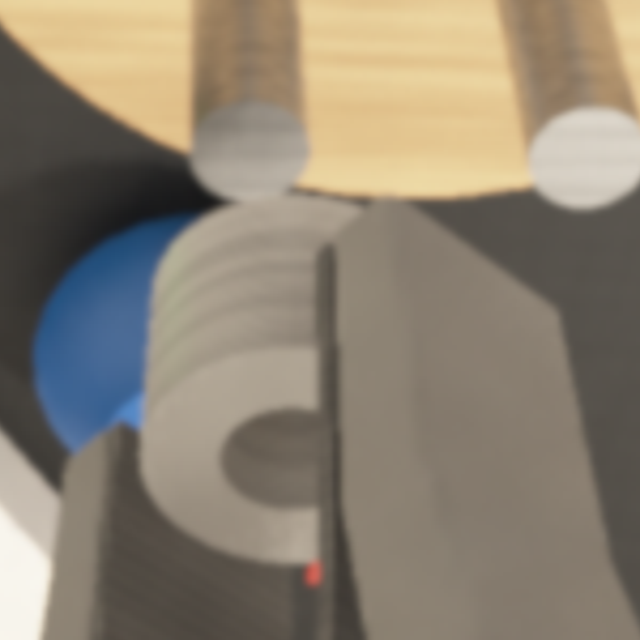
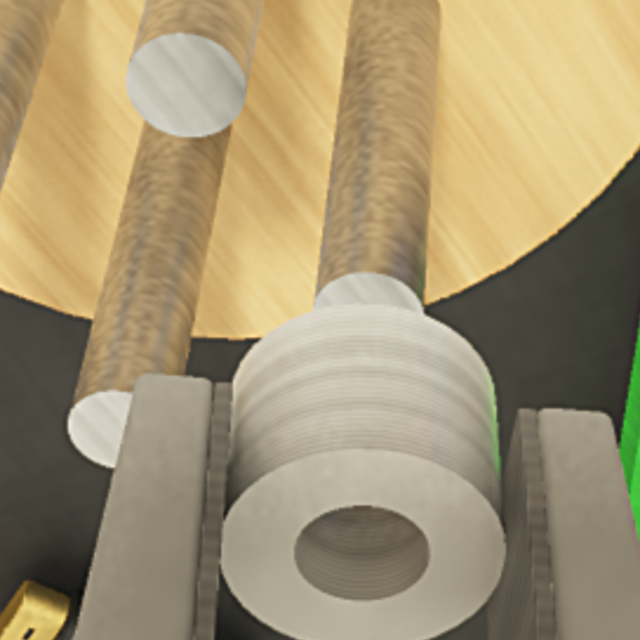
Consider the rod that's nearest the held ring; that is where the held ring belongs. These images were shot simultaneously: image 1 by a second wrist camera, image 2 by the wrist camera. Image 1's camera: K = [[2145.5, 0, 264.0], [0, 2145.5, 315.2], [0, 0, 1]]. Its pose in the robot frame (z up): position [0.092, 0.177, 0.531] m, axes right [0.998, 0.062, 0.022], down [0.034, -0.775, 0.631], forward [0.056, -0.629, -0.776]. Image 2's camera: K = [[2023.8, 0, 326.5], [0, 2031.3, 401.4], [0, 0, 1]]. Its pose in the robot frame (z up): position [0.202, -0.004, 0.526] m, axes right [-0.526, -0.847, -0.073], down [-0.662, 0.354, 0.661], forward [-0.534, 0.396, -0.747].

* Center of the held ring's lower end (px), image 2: [362, 405]
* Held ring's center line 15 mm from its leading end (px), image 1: [292, 429]

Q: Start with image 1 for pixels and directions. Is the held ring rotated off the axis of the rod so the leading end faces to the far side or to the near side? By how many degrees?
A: Near side, 3°
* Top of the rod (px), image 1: [250, 151]
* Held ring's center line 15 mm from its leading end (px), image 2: [362, 525]
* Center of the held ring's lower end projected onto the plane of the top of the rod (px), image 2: [373, 280]

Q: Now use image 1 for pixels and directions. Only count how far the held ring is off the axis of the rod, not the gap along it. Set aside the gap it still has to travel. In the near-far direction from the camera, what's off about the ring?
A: It's too far from the camera.

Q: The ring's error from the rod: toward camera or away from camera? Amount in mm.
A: Away from camera, 3.1 mm.
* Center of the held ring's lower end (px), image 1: [293, 303]
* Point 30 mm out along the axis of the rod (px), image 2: [347, 536]
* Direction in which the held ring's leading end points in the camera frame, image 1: [0.01, -0.67, 0.75]
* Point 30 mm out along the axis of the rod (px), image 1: [256, 370]
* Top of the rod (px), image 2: [367, 316]
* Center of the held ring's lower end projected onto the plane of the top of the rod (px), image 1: [287, 178]

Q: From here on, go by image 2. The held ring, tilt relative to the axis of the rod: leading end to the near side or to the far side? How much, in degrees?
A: 0°
